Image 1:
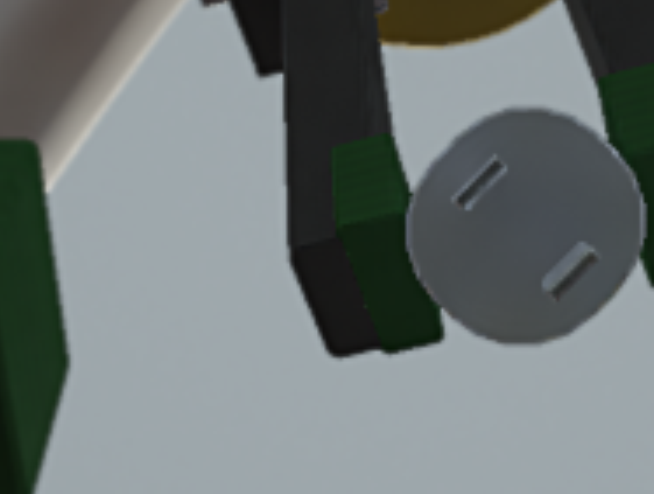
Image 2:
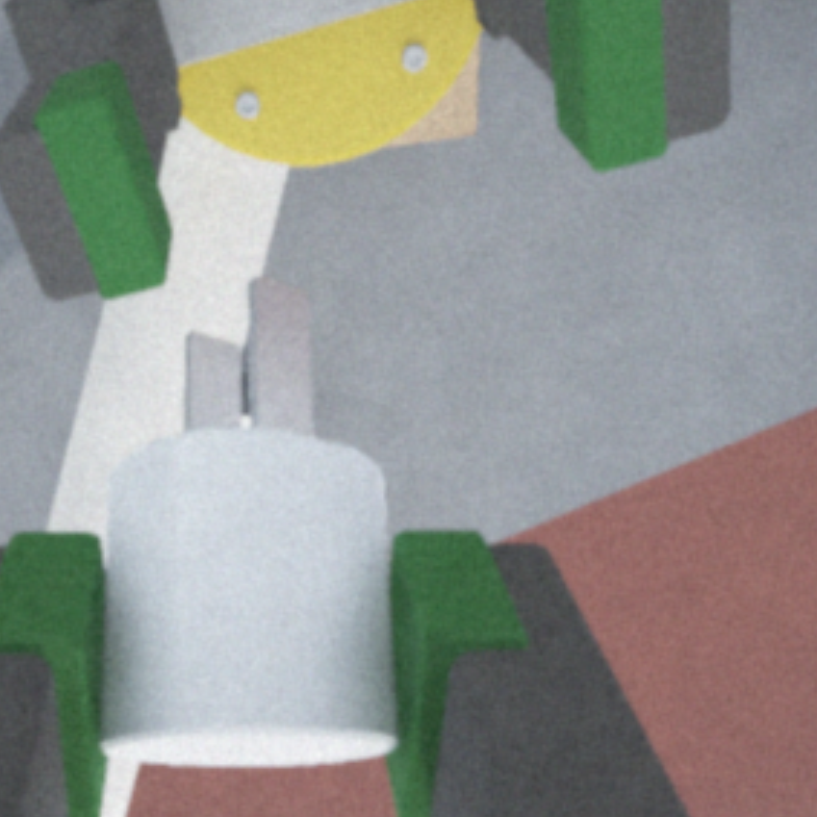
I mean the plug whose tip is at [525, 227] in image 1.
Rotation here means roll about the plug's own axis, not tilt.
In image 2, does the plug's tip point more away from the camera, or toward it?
away

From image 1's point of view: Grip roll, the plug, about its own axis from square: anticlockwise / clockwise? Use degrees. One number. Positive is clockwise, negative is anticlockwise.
-31

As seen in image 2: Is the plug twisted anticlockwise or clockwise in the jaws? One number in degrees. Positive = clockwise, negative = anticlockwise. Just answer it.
31

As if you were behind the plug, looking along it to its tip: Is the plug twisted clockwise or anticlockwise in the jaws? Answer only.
clockwise

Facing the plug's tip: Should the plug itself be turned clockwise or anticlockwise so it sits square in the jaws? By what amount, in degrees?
31° clockwise
